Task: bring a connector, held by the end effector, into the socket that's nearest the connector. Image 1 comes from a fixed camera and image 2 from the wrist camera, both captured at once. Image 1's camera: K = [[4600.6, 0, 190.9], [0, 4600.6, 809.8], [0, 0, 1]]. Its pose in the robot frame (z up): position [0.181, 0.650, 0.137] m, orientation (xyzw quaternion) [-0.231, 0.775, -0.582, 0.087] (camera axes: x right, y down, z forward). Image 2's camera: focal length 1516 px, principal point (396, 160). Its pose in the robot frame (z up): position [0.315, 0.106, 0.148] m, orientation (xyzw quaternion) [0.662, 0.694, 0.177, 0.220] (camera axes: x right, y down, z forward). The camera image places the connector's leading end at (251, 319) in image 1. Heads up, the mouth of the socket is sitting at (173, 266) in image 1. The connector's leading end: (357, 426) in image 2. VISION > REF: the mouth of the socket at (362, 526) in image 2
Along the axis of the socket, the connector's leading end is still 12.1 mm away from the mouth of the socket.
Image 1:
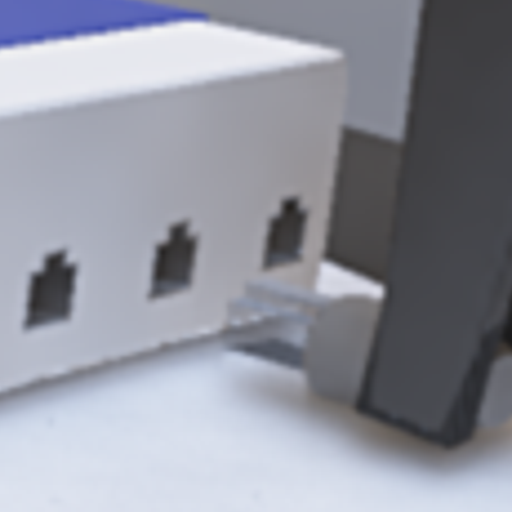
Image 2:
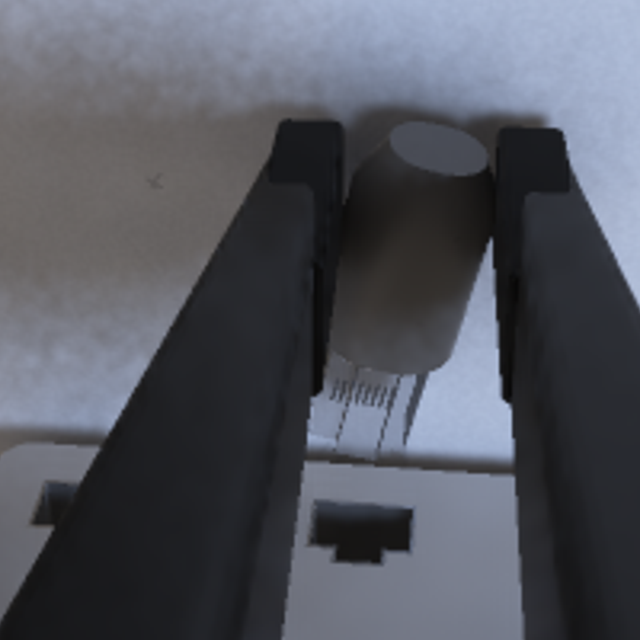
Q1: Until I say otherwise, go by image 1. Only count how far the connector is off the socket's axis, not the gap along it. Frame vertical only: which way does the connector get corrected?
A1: Toward the top
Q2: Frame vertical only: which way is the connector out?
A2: Toward the bottom
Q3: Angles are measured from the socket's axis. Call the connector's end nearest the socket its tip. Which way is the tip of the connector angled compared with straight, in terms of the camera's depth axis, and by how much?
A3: Away from the camera, 11°
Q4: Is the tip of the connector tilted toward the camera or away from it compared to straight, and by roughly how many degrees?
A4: Away from the camera, 11°
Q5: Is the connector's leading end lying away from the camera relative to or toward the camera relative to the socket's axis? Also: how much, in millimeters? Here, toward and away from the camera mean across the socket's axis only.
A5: away, 2 mm
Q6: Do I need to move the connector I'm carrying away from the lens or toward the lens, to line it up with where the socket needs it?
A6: I need to move it toward the lens.
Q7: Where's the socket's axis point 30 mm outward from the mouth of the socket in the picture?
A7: (370, 313)
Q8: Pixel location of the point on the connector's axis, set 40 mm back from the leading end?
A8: (489, 388)
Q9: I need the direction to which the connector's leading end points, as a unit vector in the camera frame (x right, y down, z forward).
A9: [-0.77, -0.29, 0.57]
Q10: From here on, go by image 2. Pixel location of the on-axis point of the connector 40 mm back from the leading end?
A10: (435, 162)
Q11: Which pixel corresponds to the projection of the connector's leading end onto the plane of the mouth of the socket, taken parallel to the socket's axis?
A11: (356, 497)
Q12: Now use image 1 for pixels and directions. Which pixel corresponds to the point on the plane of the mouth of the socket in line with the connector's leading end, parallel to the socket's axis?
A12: (172, 300)
